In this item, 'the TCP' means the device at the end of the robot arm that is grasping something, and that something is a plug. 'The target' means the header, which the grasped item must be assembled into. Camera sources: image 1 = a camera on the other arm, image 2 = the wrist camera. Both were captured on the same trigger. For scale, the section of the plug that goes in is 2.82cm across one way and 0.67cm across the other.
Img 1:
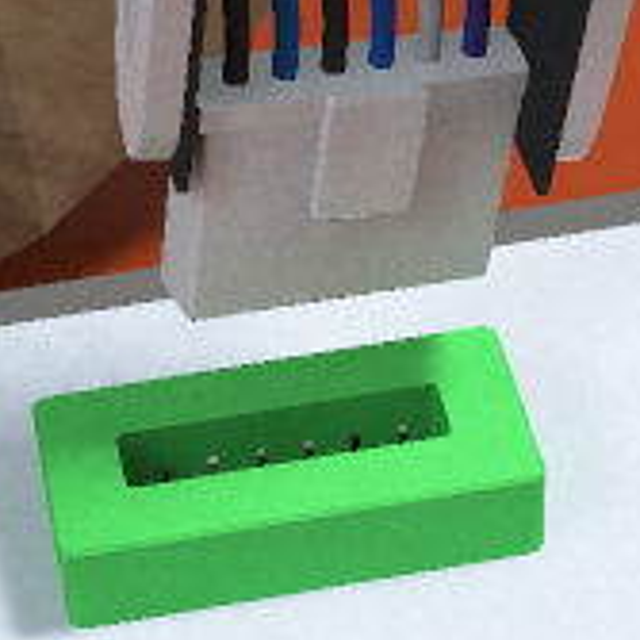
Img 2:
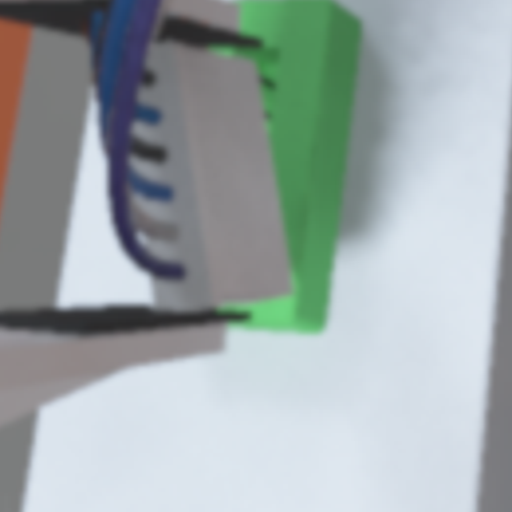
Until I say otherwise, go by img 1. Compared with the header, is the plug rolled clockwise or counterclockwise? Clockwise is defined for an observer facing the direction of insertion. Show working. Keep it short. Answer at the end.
Across its leading end, its midline runs from (172, 301) to (471, 256)
Matched to the header, that would run from (162, 278) to (484, 277)
So it's rolled about 13° counterclockwise
So: counterclockwise

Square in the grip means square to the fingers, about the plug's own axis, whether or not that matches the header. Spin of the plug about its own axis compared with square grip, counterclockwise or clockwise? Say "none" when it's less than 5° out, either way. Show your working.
Across its leading end, its midline runs from (172, 301) to (471, 256)
Square in the fingers, that would run from (162, 278) to (484, 277)
So it's rolled about 13° counterclockwise
So: counterclockwise

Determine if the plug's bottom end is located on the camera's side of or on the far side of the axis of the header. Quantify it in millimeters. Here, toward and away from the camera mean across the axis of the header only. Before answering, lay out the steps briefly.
Img 1: leading end at (325, 278), header at (283, 435)
Img 2: leading end at (251, 181), header at (242, 154)
Let g be the gap along the axis, d the offset away from img 1's camera, and s the offset to the right in img 1
s ≈ 4.6 mm
In img 1 it looks 12.8 mm out along the axis: 0.75 g + 0.66 d - 0.01 s = 12.8
In img 2 it looks -2.3 mm out along the axis: 0.56 g - 0.81 d - 0.19 s = -2.3
Solving: g = 9.7 mm, d = 8.5 mm
So: far side, 8.5 mm

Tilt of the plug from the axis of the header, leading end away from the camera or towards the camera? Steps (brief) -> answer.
Leading end at (325, 278)
10 mm back along its center line: (341, 174)
If it were straight, that would be at (319, 179)
The difference has a component of 5.0 px away from the camera
At about 7.47 px/mm, that's 5.0 / 7.47 = 0.7 mm
Its rear end leans asin(0.7 / 10) = 4° that way, so its leading end points towards the camera
So: towards

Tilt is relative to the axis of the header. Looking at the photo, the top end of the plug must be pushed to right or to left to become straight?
left

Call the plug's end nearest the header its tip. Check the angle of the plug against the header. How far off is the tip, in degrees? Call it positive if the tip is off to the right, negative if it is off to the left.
-10°

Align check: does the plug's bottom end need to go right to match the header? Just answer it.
no

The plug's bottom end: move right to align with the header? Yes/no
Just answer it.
no
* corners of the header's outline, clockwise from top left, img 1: (115, 434), (436, 382), (453, 435), (126, 489)
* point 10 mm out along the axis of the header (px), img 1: (276, 343)
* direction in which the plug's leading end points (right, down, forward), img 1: [-0.12, 0.65, 0.75]
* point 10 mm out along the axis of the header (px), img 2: (200, 134)
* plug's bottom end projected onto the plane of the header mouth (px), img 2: (290, 199)
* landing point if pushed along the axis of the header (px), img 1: (330, 366)

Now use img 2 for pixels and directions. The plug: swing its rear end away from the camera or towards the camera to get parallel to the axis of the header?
away

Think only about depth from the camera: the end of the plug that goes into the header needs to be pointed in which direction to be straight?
Toward the camera
